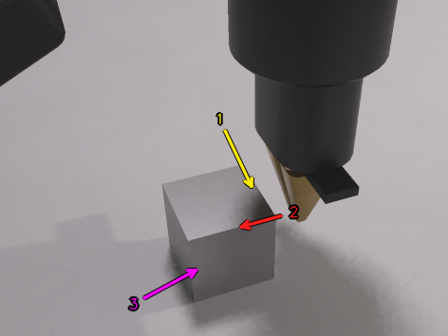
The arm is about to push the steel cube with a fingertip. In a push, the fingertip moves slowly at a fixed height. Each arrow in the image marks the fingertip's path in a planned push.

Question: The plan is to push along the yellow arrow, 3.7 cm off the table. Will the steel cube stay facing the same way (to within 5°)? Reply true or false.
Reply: false
